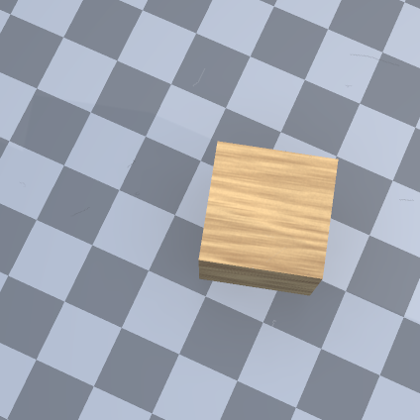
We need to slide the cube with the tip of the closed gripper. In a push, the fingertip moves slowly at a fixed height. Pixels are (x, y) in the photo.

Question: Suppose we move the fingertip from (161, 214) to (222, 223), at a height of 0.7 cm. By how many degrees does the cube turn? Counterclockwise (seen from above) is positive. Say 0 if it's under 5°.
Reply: 0
